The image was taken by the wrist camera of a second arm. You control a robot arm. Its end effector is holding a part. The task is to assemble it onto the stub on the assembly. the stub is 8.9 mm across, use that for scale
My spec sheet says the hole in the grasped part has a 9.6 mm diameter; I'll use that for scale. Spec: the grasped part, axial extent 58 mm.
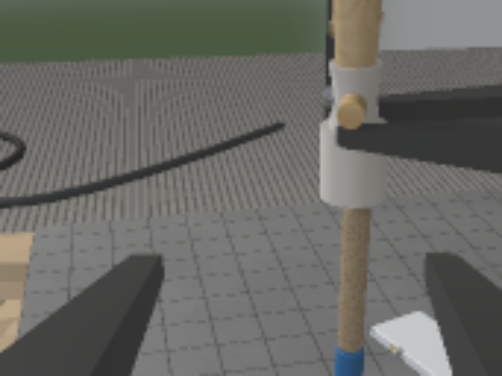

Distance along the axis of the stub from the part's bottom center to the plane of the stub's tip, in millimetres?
5 mm
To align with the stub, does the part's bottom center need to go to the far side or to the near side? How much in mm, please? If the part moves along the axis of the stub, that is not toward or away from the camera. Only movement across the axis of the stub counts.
Unclear from this view: probably between 2 mm to the near side and 8 mm to the far side. A closer look or another angle would help.
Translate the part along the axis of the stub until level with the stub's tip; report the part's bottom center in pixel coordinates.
x=352, y=211
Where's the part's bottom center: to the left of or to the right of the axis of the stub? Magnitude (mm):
1 mm left
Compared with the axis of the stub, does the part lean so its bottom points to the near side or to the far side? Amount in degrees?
0°
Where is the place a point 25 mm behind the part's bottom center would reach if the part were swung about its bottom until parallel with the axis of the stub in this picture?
x=356, y=116
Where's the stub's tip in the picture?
x=357, y=207
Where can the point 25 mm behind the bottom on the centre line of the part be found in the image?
x=354, y=116
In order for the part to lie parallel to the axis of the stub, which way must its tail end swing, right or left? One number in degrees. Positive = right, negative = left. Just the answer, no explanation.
1
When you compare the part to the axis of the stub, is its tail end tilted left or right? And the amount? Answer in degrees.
1° left
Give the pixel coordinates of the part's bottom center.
x=352, y=195
